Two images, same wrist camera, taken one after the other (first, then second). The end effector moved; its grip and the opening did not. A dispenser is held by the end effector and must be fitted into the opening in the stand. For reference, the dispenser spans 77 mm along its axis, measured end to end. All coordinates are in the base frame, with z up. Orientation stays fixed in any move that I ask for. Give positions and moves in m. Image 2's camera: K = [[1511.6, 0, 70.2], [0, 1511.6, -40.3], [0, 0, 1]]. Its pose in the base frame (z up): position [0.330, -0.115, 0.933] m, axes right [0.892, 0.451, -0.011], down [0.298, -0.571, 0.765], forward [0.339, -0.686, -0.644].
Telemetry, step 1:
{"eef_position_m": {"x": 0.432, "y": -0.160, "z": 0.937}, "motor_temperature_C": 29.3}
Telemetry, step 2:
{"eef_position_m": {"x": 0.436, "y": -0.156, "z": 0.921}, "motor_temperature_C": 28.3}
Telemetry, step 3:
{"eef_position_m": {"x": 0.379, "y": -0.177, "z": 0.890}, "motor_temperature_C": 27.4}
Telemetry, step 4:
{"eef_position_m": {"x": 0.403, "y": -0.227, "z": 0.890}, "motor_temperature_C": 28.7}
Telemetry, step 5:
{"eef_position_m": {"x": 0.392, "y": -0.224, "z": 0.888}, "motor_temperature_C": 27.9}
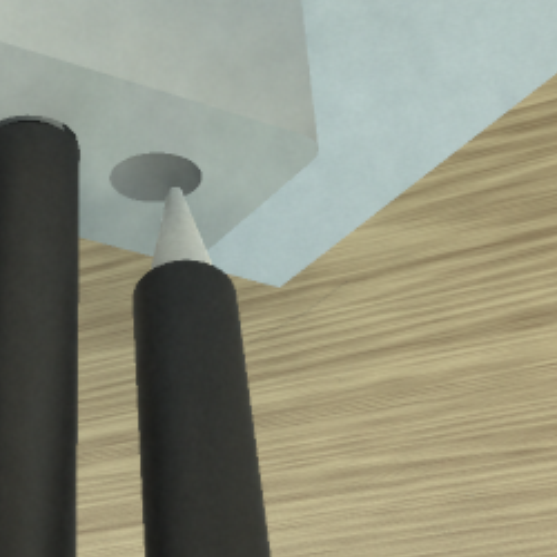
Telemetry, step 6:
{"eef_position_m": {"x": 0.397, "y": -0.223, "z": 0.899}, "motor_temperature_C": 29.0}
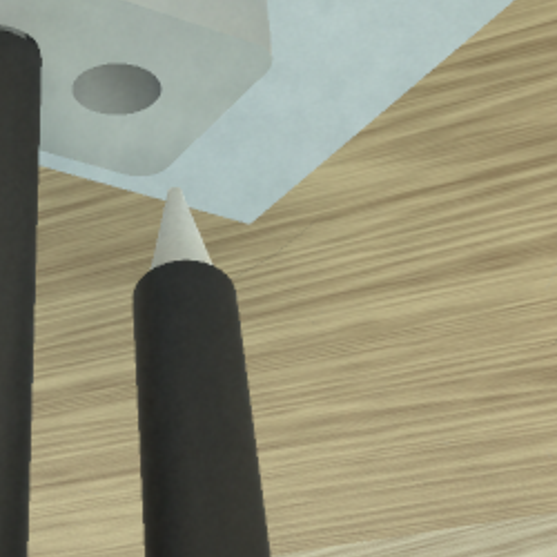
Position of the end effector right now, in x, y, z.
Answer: {"x": 0.397, "y": -0.223, "z": 0.899}
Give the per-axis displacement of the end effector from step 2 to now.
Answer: {"x": -0.039, "y": -0.067, "z": -0.022}
